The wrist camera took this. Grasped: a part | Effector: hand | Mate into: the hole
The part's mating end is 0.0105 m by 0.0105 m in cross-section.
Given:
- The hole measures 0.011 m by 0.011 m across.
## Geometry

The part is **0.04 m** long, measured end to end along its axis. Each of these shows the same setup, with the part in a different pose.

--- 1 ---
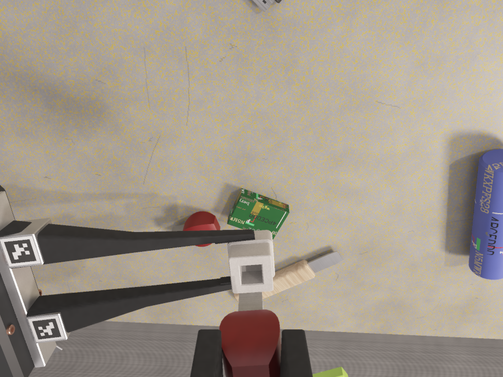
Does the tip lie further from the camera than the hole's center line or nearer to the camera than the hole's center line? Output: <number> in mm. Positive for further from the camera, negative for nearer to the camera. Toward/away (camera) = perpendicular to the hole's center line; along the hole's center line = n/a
2.7
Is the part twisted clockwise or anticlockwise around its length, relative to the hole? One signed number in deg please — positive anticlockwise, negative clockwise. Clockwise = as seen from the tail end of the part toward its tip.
0
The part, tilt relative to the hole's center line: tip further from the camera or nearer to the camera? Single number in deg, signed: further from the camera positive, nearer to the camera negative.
-3
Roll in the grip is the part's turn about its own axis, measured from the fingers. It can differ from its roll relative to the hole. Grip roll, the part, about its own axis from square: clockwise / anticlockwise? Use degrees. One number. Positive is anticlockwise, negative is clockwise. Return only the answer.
5
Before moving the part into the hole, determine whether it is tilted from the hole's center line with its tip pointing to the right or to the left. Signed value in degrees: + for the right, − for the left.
0
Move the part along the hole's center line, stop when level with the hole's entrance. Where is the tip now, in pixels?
[251, 279]
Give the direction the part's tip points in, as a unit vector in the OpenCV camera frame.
[0.00, -0.39, 0.92]

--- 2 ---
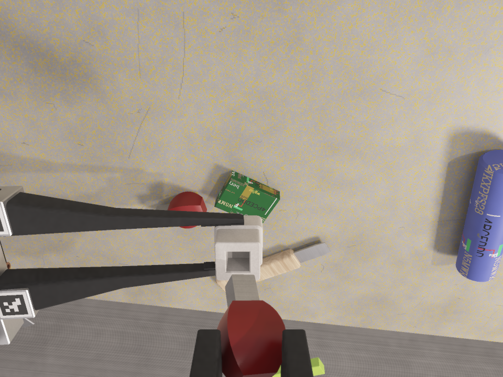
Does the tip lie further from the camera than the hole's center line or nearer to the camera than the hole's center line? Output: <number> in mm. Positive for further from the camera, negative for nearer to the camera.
0.7
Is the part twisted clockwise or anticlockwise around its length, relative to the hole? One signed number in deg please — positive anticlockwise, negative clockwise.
-17
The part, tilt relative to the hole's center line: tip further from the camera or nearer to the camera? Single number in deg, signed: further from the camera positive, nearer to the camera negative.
-26
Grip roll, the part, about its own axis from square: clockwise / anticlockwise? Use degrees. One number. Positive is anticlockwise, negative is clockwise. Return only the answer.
-19
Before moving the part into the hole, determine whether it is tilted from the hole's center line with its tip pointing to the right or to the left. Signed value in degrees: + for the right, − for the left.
-11
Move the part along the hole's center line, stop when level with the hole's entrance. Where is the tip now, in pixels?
[240, 263]
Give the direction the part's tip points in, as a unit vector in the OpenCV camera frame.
[-0.17, -0.74, 0.65]

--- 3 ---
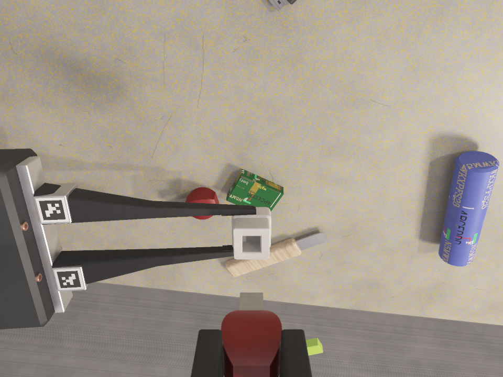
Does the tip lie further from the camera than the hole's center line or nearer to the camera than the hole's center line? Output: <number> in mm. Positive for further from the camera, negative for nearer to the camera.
0.0
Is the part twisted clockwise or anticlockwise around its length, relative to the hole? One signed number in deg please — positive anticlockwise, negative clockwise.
0
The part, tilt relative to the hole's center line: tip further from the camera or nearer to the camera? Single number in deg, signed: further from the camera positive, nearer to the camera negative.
0
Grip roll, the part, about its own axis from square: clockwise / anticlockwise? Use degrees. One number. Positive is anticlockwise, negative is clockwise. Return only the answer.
0
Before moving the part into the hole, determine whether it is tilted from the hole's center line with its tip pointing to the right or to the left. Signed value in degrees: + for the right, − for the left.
0
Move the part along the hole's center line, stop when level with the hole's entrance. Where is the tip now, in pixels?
[251, 244]
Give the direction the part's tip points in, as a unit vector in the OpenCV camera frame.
[0.00, -0.39, 0.92]

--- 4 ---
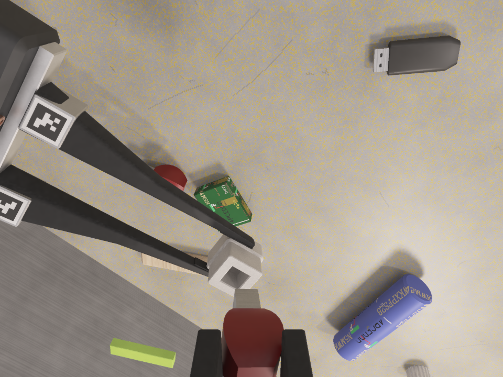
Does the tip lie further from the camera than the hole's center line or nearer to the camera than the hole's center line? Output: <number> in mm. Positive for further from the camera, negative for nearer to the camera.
-6.9
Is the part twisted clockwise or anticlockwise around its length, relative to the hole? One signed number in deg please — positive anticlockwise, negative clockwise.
29
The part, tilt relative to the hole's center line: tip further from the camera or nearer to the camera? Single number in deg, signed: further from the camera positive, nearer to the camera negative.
-3
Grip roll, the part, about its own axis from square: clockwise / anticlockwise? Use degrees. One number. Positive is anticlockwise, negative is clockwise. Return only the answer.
-7
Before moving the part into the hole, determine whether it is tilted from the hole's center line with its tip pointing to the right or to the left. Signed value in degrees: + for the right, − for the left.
-4
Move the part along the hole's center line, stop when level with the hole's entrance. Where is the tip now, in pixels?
[244, 267]
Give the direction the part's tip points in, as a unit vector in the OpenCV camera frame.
[-0.10, -0.46, 0.88]

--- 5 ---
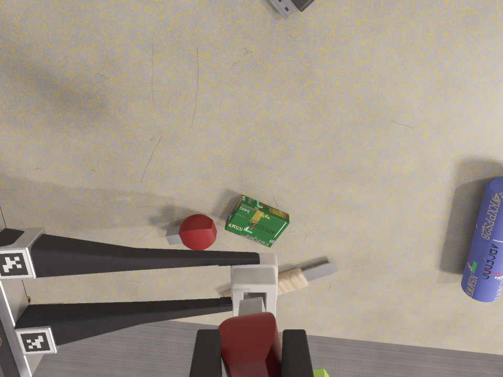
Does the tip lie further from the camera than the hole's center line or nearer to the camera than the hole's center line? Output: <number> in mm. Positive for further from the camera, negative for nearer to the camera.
-3.2
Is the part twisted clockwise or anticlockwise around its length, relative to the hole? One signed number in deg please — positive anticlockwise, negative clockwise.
12
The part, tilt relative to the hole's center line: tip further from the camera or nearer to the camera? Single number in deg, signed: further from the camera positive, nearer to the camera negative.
6
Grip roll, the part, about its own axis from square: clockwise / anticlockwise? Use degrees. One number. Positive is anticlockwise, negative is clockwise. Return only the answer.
12
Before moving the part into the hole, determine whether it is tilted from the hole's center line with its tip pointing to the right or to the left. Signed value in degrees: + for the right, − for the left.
2
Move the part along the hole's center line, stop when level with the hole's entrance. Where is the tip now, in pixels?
[253, 297]
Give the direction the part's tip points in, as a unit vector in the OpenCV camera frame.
[0.04, -0.29, 0.96]

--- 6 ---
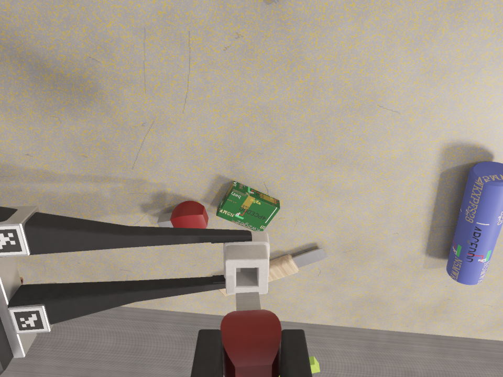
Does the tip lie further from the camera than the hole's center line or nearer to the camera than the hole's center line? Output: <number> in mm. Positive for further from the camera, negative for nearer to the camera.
1.9
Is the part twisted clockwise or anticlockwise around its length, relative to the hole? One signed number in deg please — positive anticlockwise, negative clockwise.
1
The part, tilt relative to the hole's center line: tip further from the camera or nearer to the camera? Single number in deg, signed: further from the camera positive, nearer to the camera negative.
0
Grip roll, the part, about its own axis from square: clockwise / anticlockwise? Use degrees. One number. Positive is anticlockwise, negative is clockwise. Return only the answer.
1
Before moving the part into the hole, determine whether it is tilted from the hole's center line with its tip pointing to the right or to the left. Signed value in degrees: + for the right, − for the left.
-2
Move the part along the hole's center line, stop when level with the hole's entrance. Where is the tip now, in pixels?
[246, 280]
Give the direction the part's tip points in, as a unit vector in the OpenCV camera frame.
[-0.07, -0.39, 0.92]

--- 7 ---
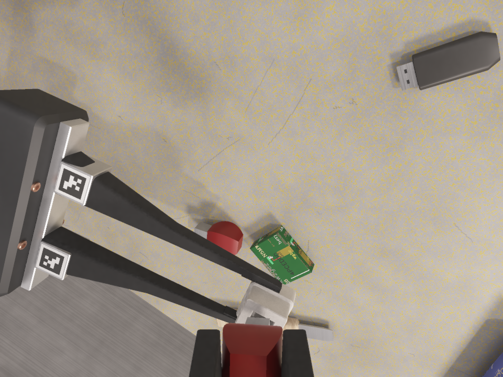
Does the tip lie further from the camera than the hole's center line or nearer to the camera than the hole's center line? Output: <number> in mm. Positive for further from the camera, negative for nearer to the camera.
-2.5
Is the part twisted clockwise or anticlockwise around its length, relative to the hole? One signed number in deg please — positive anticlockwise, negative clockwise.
25
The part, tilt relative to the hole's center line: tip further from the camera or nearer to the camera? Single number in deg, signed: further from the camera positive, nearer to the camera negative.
17
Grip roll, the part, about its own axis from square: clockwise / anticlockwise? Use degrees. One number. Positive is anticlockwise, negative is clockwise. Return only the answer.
-1
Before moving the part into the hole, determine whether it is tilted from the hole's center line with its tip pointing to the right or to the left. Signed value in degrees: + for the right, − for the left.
-1
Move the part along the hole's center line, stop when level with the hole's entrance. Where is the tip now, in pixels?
[260, 321]
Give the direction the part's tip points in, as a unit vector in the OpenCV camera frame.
[0.11, 0.02, 0.99]
